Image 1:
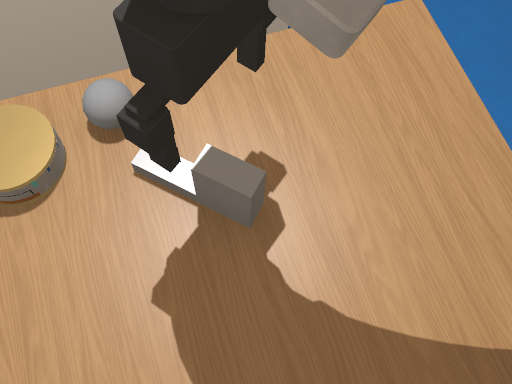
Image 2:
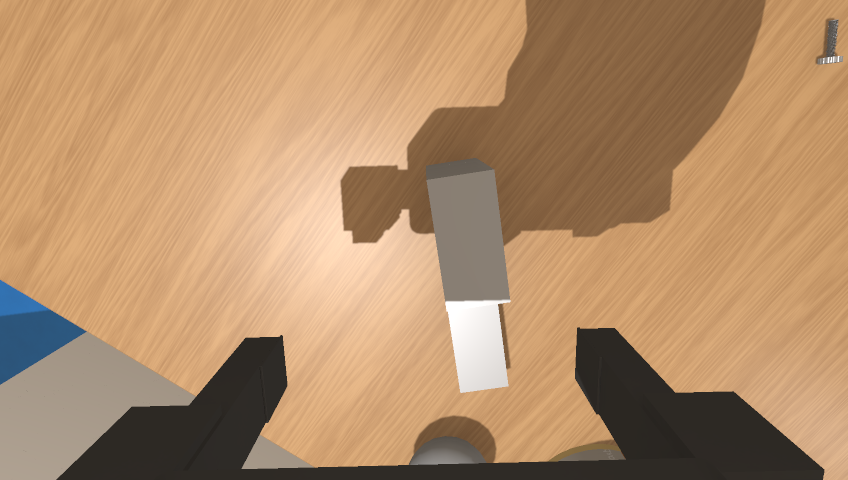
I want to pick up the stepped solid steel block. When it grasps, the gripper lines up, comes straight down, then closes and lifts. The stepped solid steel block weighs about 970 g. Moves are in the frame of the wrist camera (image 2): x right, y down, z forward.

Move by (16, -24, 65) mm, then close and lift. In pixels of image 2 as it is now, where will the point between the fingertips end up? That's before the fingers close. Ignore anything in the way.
(462, 271)

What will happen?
It's held firmly, and lifts cleanly.

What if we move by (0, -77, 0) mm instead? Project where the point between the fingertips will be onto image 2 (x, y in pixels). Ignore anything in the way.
(430, 118)

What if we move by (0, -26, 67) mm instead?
(428, 266)
